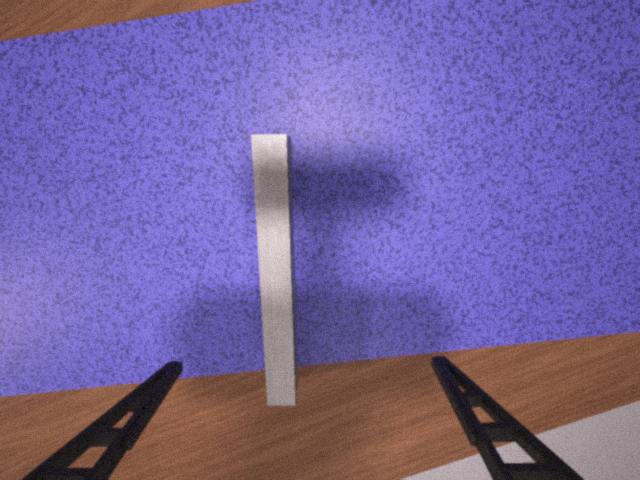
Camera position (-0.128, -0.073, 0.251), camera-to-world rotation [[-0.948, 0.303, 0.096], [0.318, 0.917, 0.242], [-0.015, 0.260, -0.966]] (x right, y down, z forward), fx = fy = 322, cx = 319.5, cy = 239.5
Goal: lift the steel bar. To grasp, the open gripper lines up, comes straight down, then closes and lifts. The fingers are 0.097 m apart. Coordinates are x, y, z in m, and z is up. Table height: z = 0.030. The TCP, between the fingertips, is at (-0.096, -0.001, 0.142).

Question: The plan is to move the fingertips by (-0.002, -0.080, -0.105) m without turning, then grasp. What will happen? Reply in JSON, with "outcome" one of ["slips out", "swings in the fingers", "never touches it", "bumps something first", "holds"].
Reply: {"outcome": "swings in the fingers"}
